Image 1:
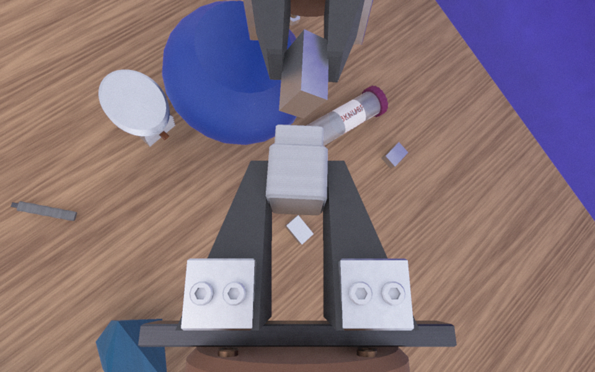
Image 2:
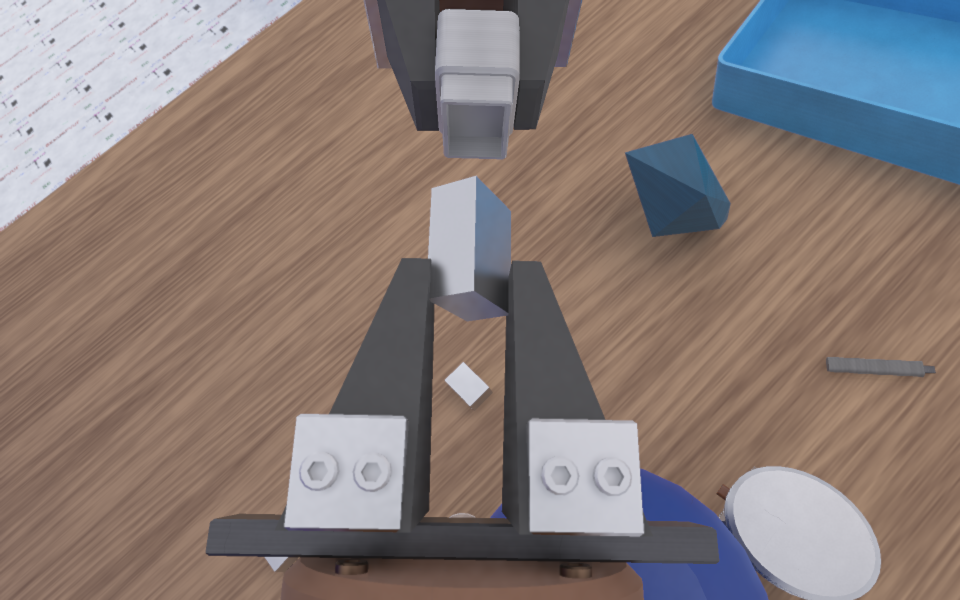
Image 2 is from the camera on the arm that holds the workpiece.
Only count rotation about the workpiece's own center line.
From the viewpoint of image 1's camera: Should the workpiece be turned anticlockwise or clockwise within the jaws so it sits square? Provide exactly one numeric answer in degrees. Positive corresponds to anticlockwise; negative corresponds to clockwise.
+30

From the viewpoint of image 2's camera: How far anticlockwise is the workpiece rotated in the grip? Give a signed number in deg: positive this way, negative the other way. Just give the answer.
+30

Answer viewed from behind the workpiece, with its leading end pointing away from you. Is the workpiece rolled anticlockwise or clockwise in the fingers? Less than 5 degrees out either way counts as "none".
anticlockwise

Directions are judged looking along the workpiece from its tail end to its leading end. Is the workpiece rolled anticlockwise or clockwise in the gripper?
anticlockwise

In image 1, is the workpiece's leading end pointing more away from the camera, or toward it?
toward
